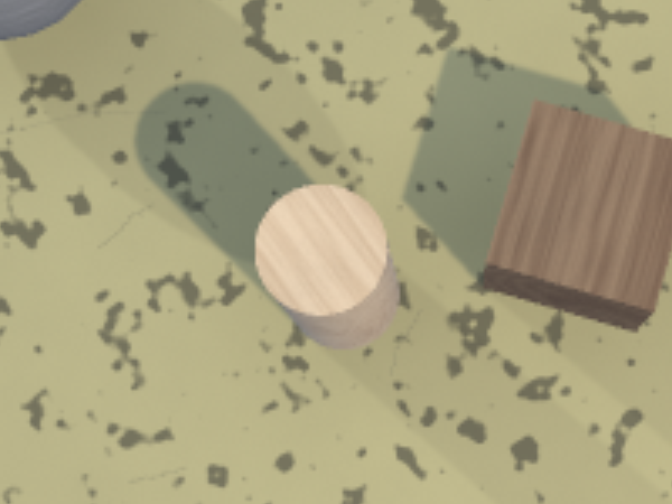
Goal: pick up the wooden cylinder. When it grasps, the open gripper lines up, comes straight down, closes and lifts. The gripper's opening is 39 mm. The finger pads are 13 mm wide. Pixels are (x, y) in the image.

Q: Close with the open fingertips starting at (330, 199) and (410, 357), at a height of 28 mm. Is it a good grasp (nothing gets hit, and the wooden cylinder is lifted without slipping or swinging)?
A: Yes
